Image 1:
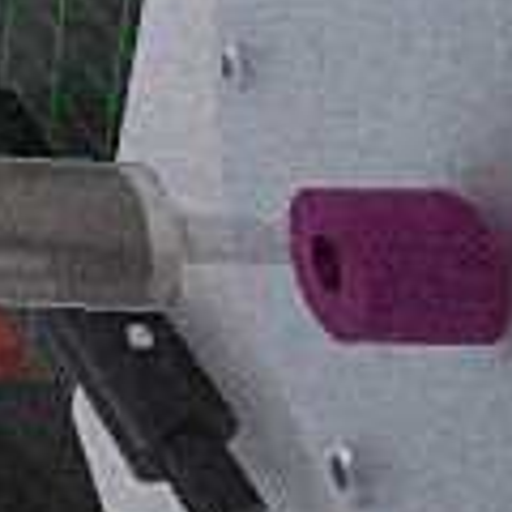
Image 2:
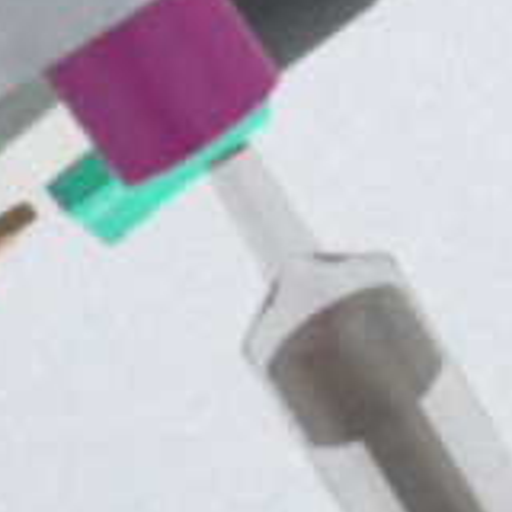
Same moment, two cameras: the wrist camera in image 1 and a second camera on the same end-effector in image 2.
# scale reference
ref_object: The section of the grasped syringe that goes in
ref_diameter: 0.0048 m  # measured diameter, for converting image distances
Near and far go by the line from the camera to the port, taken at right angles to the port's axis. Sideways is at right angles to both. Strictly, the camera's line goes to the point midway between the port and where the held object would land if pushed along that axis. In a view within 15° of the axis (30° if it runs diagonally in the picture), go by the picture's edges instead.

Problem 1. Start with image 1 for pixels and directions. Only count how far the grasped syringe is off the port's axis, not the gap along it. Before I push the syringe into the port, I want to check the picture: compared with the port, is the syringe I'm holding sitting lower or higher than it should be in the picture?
higher
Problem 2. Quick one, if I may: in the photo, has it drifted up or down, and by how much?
Up, 1.7 mm
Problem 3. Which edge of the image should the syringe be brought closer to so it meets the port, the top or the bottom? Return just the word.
bottom
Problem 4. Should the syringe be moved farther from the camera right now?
No
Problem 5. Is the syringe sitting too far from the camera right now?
Yes
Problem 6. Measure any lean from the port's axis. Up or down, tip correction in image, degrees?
Up 2°
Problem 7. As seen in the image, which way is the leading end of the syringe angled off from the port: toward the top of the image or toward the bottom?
bottom
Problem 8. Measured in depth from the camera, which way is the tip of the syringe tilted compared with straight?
Away from the camera
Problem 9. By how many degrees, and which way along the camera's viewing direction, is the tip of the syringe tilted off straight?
2° away from the camera
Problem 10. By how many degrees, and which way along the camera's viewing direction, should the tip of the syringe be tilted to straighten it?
2° toward the camera
